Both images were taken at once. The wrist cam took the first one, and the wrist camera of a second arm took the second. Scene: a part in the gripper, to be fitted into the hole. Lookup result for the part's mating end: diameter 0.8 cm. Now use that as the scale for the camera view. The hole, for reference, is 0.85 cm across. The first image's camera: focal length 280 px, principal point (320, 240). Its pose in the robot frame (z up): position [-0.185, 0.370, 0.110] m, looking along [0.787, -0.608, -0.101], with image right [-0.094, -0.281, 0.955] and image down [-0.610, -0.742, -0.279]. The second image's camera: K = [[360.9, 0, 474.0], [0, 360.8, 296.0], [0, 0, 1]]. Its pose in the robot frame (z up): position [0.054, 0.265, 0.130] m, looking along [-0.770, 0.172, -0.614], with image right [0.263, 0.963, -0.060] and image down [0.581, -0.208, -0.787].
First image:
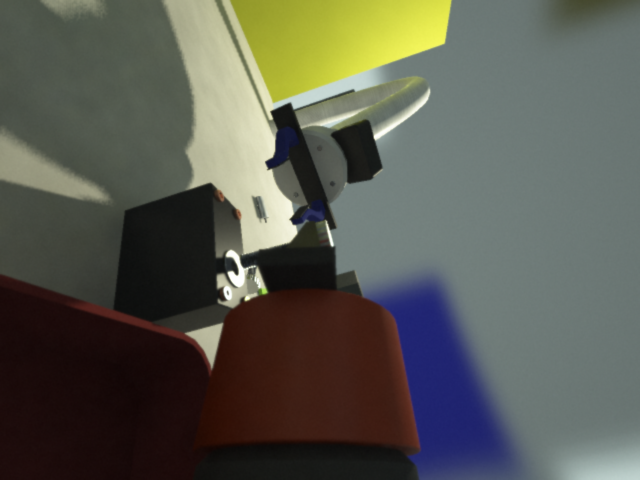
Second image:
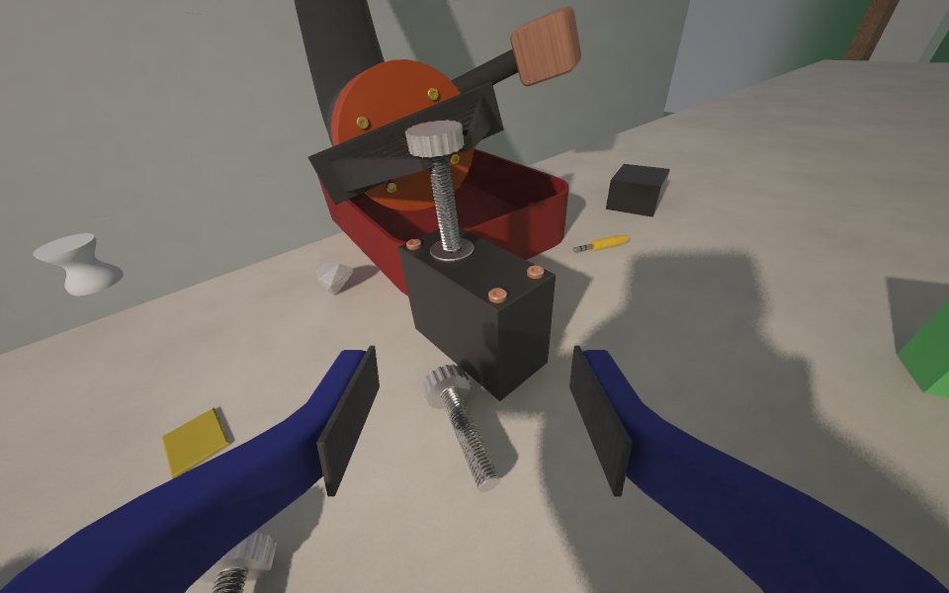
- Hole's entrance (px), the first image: (235, 268)
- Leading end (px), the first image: (242, 262)
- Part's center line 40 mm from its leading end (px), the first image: (317, 242)
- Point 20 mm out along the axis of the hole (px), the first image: (273, 257)
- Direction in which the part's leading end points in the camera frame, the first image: [-0.96, 0.25, 0.07]
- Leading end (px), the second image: (452, 247)
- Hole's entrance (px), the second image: (452, 247)
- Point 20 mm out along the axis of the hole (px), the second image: (447, 204)
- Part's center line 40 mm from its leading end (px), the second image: (436, 148)
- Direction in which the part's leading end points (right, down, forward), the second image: [0.10, 0.77, 0.63]
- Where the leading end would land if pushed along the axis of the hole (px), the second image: (452, 252)
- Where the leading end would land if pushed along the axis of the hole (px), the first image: (237, 263)

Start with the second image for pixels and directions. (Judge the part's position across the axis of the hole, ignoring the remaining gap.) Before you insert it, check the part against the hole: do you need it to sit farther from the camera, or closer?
Farther

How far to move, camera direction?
4.2 mm away from the camera.

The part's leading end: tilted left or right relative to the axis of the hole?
Right

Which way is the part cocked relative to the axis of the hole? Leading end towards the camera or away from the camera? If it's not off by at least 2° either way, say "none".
none
